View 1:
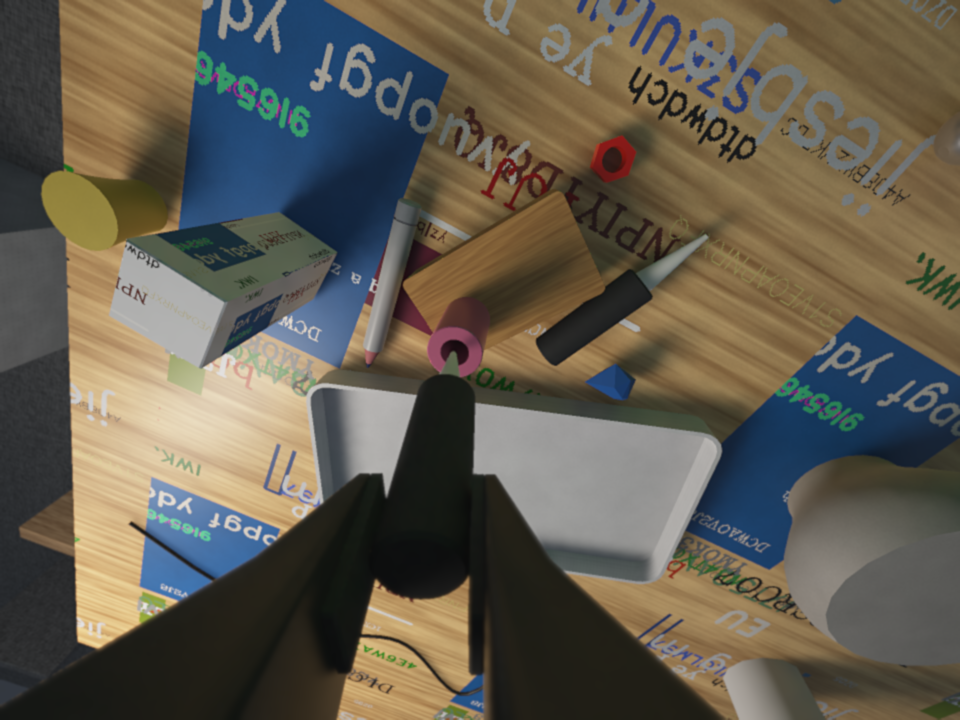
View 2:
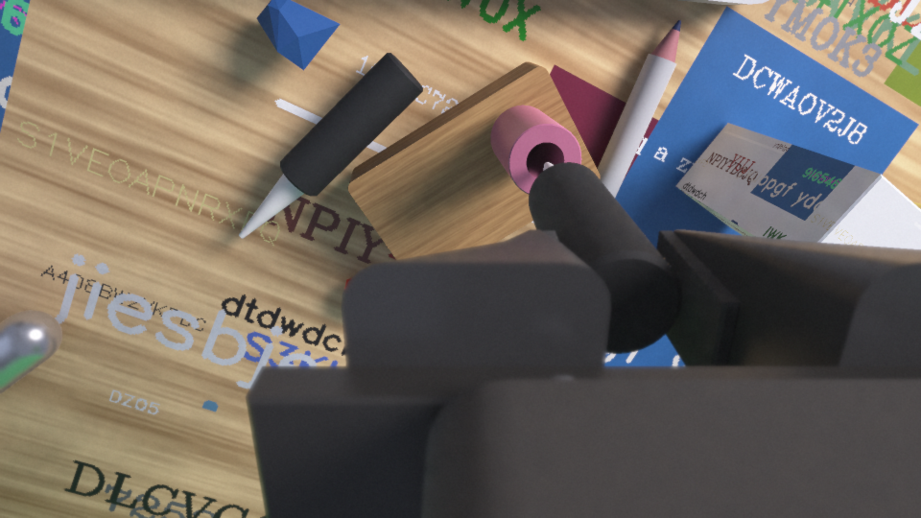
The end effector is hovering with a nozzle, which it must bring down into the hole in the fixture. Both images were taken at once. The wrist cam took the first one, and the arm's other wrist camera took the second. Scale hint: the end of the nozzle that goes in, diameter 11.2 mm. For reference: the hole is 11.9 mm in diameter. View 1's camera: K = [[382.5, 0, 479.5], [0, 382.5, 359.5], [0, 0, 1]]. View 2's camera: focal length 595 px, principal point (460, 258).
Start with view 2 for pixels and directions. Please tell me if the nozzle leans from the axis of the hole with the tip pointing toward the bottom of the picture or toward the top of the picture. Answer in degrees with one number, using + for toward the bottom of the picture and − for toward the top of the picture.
0

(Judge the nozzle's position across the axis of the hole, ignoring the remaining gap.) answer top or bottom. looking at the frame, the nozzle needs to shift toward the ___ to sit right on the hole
top

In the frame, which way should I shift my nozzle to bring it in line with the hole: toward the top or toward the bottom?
top

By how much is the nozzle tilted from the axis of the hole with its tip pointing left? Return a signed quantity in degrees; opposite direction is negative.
-5

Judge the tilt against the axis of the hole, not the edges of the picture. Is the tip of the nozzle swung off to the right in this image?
Yes.
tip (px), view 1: (453, 354)
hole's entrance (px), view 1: (454, 352)
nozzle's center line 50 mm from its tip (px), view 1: (441, 430)
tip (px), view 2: (547, 165)
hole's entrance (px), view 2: (545, 161)
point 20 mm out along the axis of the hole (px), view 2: (561, 178)
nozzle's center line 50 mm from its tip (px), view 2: (577, 220)
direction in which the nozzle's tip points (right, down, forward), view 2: [0.00, -0.39, 0.92]
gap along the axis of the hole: 2.7 mm
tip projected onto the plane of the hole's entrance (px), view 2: (545, 163)
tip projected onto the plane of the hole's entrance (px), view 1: (454, 351)
